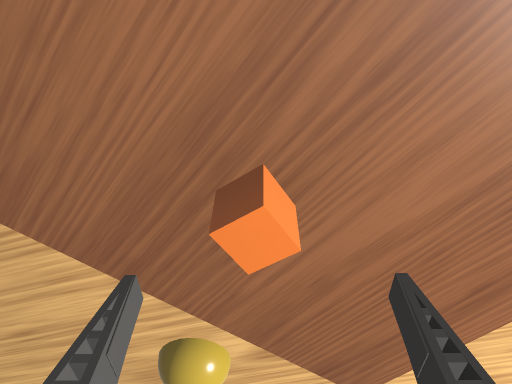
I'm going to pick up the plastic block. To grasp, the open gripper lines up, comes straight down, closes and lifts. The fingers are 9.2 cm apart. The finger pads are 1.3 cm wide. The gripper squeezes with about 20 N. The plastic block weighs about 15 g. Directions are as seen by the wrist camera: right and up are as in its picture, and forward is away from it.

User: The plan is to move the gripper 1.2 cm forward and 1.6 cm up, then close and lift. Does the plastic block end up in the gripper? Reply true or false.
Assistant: true
